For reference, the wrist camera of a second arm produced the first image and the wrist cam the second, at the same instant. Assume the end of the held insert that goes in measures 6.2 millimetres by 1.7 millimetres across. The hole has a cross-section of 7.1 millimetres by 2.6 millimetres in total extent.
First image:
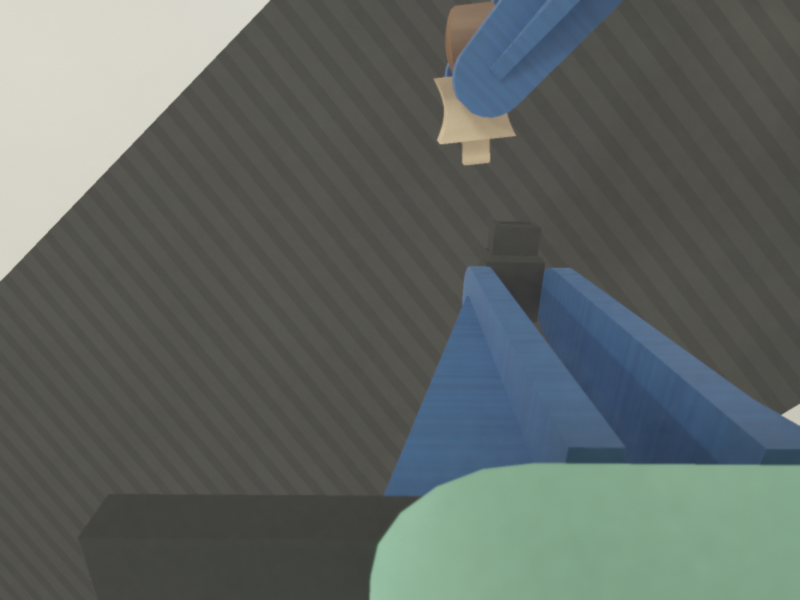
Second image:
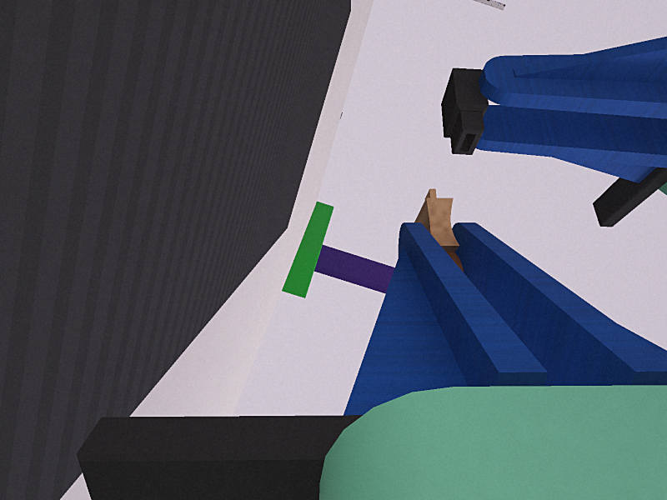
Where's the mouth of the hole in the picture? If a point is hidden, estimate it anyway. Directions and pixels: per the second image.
[467, 143]
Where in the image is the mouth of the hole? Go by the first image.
[515, 223]
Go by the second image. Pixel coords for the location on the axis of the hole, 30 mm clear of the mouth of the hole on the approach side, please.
[478, 234]
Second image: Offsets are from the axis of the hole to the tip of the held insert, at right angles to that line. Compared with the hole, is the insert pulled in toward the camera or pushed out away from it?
Pushed out
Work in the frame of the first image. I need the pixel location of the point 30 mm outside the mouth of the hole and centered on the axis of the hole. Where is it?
[530, 80]
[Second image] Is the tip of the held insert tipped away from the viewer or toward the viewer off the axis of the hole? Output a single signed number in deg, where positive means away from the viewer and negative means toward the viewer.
-8
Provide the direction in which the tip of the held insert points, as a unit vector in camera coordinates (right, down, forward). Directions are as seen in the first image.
[0.10, 0.90, 0.43]
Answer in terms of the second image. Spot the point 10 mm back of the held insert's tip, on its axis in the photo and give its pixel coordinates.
[433, 225]
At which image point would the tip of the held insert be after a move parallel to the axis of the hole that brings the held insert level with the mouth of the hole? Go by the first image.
[472, 214]
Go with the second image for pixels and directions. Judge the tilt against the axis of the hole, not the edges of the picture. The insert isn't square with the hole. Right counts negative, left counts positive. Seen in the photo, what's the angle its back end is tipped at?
-2°
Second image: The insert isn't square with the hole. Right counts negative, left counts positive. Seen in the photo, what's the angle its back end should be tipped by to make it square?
2°
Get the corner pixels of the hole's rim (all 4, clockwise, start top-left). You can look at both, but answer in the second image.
[466, 133], [476, 134], [468, 151], [459, 151]
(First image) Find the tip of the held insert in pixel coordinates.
[476, 163]
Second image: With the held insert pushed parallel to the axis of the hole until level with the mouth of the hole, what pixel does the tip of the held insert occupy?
[428, 160]
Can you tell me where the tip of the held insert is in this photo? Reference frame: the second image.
[429, 193]
